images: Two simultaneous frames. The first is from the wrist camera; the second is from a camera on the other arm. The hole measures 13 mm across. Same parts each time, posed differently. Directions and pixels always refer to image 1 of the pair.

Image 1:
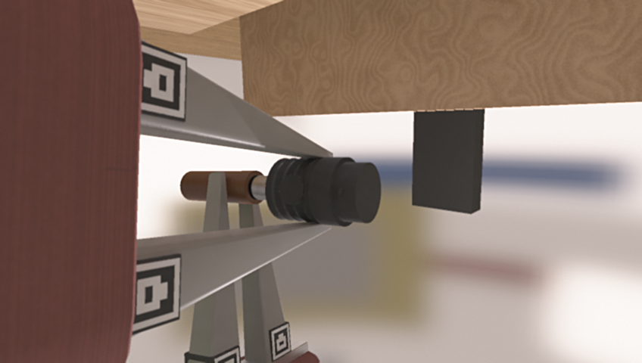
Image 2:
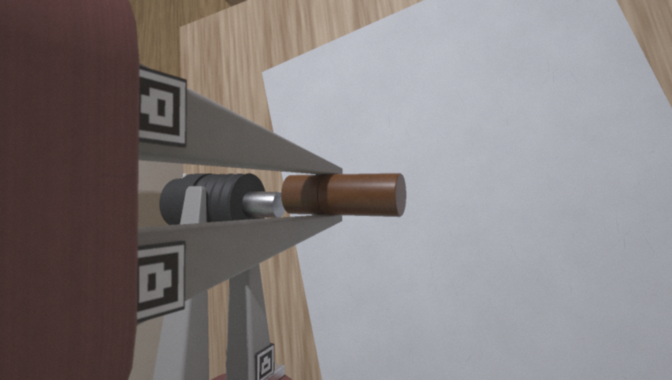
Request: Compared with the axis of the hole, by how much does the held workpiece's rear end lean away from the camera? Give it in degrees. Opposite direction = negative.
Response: 0.1
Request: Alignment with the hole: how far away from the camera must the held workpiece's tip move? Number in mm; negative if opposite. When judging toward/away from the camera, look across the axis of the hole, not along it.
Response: 4.8
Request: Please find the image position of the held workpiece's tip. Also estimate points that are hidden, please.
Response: (259, 187)
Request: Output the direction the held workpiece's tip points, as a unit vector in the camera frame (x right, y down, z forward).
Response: [-0.85, -0.03, 0.53]
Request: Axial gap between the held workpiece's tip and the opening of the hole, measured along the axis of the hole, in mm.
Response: 6.4 mm

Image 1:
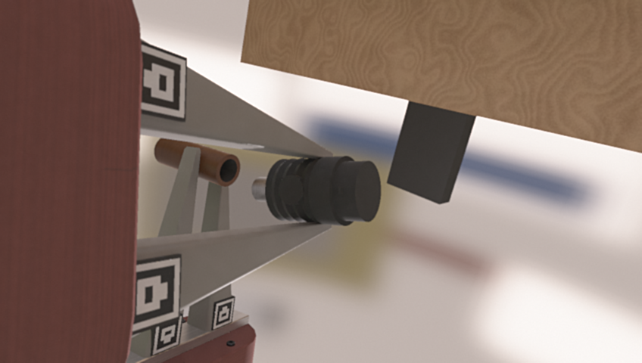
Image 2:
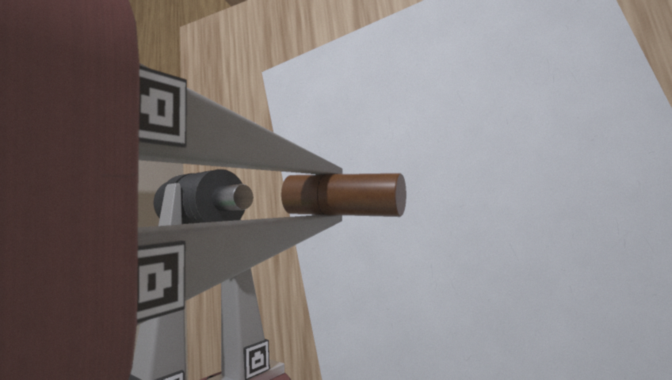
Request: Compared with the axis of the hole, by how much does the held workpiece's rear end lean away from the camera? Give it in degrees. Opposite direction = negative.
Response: -6.3
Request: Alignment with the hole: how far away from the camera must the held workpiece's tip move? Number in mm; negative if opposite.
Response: 0.6
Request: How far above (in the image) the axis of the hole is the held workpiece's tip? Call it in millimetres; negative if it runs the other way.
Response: -3.9
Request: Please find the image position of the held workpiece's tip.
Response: (259, 189)
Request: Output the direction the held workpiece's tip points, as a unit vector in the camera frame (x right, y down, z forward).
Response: [-0.85, 0.00, 0.53]
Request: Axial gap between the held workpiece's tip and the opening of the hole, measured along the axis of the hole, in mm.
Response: 23.7 mm

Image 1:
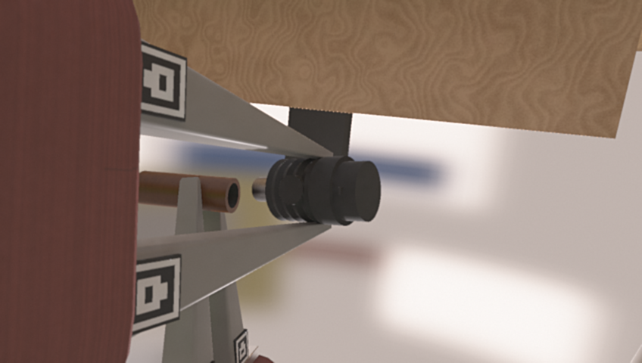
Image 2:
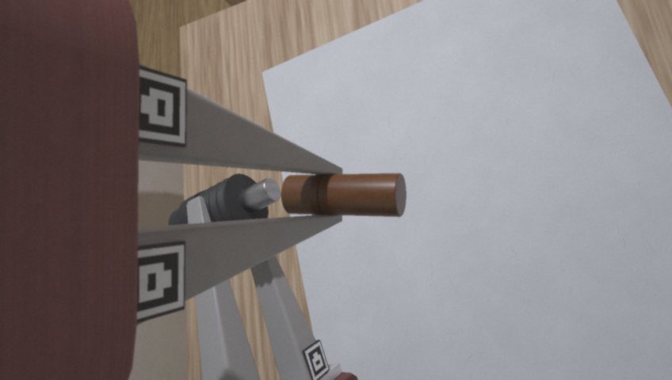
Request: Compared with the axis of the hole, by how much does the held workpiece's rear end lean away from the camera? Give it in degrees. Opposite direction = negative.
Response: -21.4
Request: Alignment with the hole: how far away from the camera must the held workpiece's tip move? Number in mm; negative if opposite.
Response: -2.3
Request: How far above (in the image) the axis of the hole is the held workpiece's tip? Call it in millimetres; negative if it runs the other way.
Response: 4.4
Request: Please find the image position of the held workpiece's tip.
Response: (259, 189)
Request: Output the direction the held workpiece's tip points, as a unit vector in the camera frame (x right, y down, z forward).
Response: [-0.85, 0.00, 0.53]
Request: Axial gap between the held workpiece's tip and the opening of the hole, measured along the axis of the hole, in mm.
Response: 12.7 mm

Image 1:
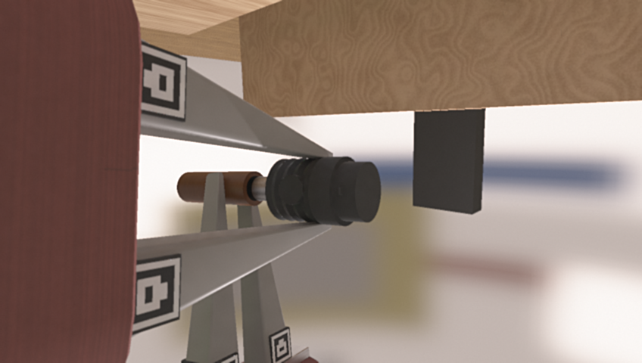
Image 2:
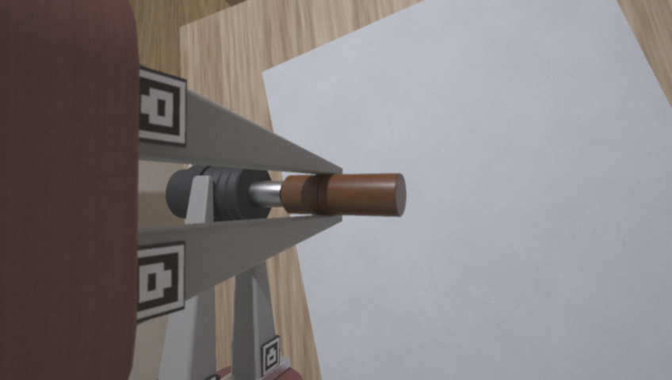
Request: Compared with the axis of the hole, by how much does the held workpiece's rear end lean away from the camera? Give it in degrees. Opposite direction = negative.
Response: 0.0
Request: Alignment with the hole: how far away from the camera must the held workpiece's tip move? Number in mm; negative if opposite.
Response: -0.1
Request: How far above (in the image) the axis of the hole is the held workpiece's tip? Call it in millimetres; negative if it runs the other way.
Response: 0.0
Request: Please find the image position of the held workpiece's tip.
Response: (259, 188)
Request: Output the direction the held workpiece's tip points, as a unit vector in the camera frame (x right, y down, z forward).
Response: [-0.85, -0.01, 0.53]
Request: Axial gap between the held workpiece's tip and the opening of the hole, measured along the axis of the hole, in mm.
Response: 2.8 mm
